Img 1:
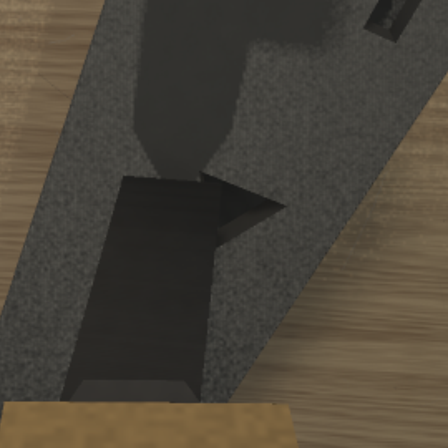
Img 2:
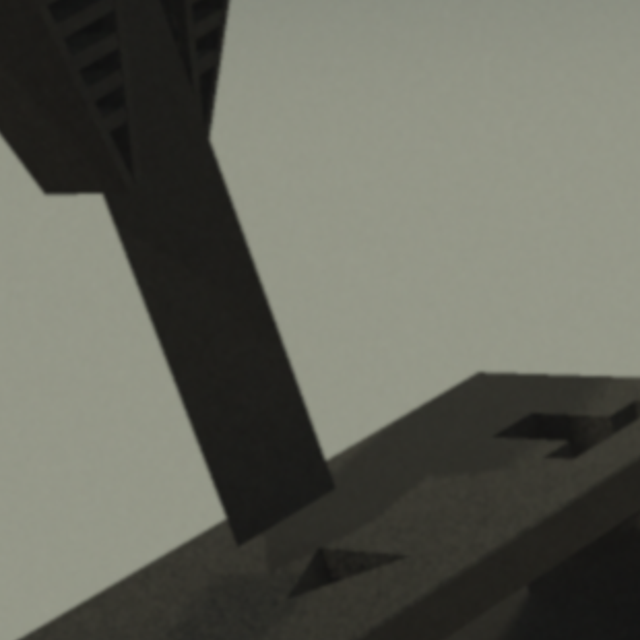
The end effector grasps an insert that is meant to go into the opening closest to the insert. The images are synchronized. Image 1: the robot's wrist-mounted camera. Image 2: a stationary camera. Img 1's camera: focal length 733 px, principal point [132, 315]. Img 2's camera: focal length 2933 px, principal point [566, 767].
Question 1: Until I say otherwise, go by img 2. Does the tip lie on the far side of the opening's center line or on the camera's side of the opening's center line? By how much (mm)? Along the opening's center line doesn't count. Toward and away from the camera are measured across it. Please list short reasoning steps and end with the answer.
Img 2: tip at [266, 512], opening at [338, 567]
Img 1: tip at [171, 203], opening at [231, 210]
Let g be the gap along the axis, d the offset away from img 2's camera, and s the offset to the right in img 2
s ≈ -7.5 mm
In img 2 it looks 10.2 mm out along the axis: 0.94 g + 0.33 d = 10.2
In img 1 it looks -1.4 mm out along the axis: 0.5 g - 0.78 d - 0.38 s = -1.4
Solving: g = 7.3 mm, d = 10.1 mm
Answer: Far side, 10.1 mm
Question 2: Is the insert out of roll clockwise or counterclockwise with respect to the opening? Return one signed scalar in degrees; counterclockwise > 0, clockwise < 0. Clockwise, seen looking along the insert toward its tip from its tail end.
+20
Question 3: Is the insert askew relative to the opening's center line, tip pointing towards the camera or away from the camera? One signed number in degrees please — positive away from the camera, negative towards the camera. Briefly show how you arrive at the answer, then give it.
If it were straight, the insert would be seen about 72° from end-on
It's seen about 69° from end-on
Its tail end leans 72 - 69 = 3° towards the camera, so its tip points away from the camera
Answer: +3
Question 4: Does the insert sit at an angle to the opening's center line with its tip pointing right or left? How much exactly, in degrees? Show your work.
Tip at [266, 512]
30 mm back along its center line: [194, 320]
If it were straight, that would be at [207, 312]
The difference has a component of 14.3 px left
At about 7.3 px/mm, that's 14.3 / 7.3 = 2.0 mm
Its tail end leans asin(2.0 / 30) = 4° that way, so its tip points right
Answer: Right, 4 deg
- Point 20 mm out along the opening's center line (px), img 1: [230, 268]
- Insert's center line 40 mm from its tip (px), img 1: [142, 357]
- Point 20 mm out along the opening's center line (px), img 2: [300, 434]
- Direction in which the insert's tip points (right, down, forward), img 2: [0.28, 0.84, 0.47]
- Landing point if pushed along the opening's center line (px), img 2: [280, 559]
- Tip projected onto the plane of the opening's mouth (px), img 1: [174, 184]
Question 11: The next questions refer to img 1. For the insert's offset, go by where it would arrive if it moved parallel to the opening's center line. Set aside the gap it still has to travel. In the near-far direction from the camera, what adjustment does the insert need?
Move it farther from the camera.
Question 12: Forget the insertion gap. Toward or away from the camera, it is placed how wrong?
Too much toward the camera
